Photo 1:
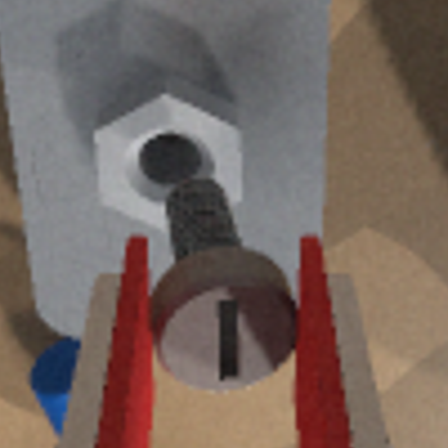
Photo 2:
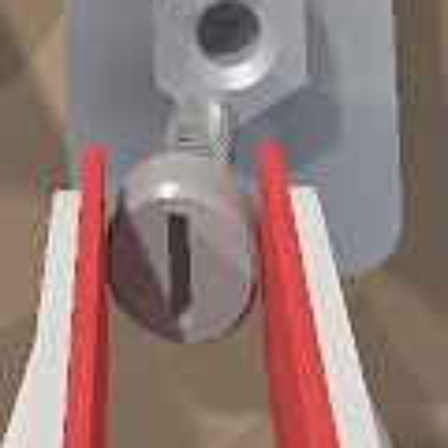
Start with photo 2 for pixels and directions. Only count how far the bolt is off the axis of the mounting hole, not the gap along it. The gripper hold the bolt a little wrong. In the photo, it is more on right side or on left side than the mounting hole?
Left side
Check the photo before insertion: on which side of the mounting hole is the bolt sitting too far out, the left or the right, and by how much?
The left, 4.3 mm
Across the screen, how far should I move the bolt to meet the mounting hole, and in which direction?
4.3 mm to the right
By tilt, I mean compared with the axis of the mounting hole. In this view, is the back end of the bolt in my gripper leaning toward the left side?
Yes
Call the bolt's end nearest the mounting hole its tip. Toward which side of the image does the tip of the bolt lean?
Right
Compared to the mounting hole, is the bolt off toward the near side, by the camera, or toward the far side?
Toward the far side, 2.1 mm.
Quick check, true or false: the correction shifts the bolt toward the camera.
True
